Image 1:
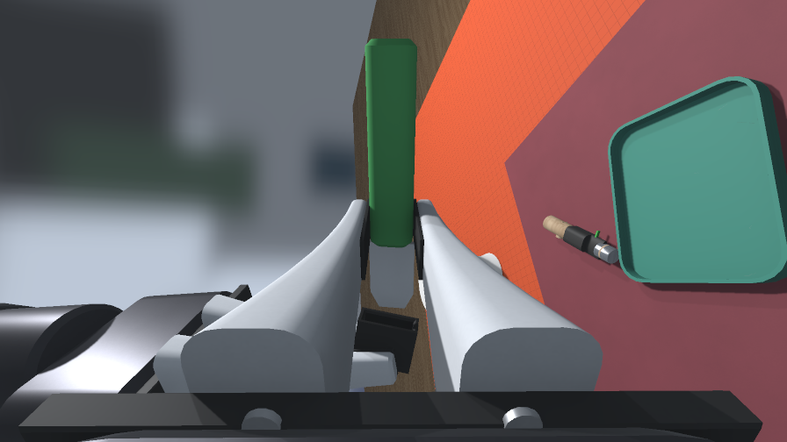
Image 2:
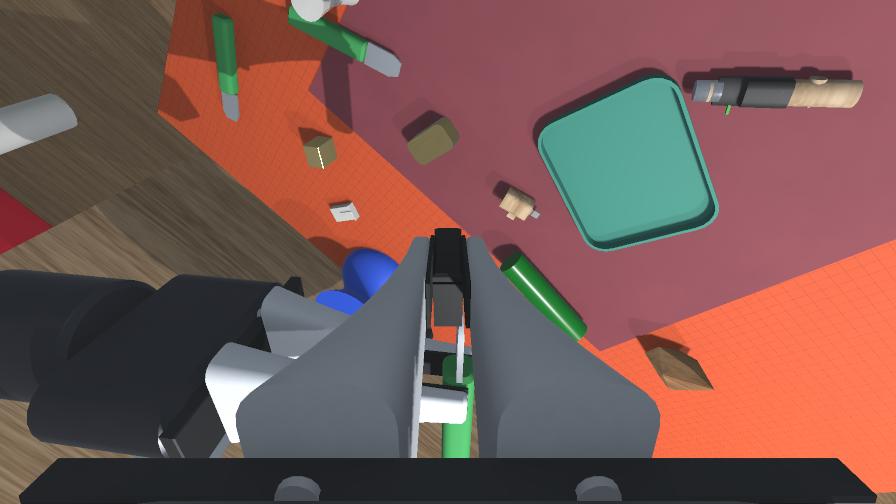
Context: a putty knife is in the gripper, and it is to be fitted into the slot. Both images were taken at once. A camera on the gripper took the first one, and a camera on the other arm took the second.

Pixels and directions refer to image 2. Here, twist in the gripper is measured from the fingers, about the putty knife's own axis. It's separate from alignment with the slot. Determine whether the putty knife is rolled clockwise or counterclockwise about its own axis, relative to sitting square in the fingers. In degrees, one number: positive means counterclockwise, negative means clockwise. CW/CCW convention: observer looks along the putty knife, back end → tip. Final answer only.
-7
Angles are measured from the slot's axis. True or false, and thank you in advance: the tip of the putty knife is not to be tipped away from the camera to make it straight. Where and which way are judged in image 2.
True
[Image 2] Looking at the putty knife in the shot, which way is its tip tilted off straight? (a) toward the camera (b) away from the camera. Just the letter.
b
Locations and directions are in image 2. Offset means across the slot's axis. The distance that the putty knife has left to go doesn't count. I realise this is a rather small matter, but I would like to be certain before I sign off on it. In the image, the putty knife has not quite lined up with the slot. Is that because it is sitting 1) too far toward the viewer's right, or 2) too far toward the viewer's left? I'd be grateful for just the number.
1
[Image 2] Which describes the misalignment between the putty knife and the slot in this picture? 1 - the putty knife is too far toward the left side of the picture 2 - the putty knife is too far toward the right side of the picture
2
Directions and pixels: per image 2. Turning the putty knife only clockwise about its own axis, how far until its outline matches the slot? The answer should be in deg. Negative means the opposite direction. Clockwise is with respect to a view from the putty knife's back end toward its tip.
0
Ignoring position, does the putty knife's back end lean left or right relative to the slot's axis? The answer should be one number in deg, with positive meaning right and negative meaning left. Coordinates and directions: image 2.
-1
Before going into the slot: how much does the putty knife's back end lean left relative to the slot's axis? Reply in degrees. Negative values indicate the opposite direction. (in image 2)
1
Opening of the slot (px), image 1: [389, 319]
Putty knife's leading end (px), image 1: [392, 306]
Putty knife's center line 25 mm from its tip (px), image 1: [391, 256]
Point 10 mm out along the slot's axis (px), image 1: [392, 300]
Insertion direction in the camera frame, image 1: [-0.15, 0.91, 0.39]
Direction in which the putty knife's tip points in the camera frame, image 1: [0.00, 0.92, 0.39]
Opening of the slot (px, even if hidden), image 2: [448, 299]
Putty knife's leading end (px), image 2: [461, 305]
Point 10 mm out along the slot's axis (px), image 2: [448, 317]
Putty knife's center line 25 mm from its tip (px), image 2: [459, 353]
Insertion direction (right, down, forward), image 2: [0.00, -0.77, -0.63]
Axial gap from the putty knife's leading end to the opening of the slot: 3.2 mm
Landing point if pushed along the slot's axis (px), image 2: [461, 299]
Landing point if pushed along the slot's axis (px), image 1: [391, 312]
